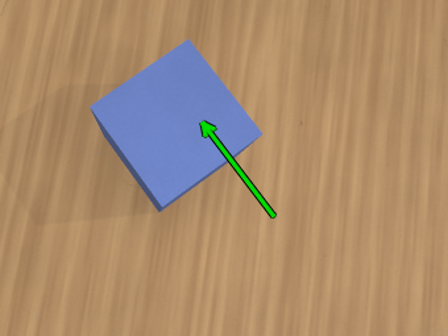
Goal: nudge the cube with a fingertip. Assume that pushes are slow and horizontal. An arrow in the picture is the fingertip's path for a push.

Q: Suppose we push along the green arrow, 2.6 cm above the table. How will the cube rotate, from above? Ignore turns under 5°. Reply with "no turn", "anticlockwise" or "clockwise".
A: anticlockwise
